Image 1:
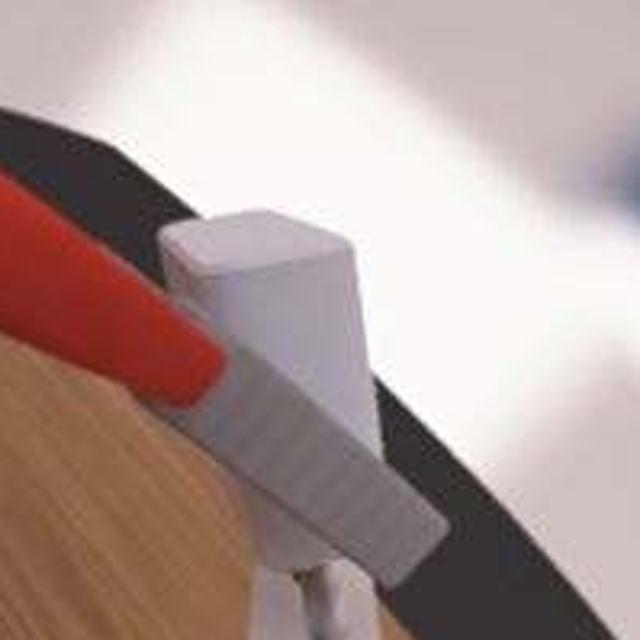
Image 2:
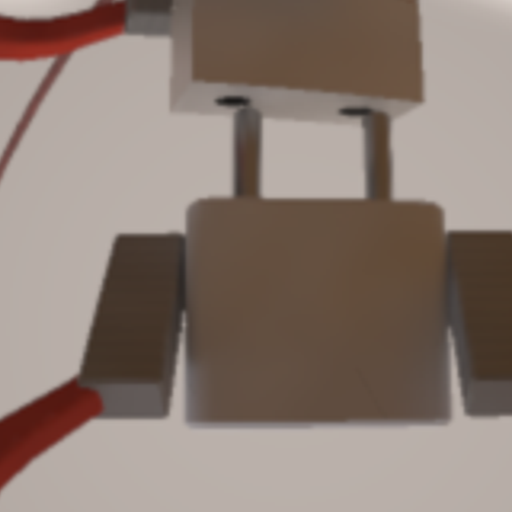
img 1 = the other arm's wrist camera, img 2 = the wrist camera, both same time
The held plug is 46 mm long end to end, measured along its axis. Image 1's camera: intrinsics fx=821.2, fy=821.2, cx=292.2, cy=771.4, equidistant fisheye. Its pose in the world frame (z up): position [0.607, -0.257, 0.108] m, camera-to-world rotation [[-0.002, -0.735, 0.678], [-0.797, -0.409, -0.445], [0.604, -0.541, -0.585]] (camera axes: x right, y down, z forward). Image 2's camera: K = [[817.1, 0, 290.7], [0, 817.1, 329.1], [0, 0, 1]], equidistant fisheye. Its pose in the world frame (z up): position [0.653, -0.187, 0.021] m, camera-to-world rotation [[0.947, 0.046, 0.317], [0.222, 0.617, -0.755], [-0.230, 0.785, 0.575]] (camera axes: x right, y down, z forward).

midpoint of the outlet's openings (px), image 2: (295, 106)
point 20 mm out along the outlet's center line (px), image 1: (309, 464)
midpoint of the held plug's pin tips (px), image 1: (307, 597)
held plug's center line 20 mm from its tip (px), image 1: (281, 452)

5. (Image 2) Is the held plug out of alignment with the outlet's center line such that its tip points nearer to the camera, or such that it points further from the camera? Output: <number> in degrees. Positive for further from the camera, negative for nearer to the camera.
+7

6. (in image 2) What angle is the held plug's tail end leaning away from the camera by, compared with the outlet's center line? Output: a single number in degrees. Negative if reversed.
-7
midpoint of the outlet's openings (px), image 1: (313, 614)
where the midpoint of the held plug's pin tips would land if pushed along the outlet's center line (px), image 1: (307, 604)

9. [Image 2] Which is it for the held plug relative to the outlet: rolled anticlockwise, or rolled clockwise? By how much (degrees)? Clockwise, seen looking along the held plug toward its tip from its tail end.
15 degrees anticlockwise
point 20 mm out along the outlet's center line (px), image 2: (297, 240)
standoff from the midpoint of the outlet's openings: 1.1 mm
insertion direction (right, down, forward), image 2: [-0.01, -1.00, 0.01]
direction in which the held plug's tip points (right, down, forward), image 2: [-0.01, -0.99, 0.14]

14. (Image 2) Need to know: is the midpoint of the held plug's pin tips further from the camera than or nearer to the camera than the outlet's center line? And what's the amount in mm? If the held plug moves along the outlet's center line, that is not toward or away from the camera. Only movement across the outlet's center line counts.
0.1 mm further
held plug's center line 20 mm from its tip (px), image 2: (315, 244)
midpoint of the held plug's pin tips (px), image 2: (312, 113)

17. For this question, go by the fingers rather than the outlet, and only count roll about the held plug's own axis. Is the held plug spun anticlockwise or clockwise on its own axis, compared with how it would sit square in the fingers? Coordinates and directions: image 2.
clockwise
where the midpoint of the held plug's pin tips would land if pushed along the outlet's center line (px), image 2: (312, 106)

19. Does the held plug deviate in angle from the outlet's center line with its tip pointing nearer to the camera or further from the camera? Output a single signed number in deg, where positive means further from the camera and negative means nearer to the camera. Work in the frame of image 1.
+3

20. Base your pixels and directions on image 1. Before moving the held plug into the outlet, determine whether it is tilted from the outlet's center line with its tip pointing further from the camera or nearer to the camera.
further
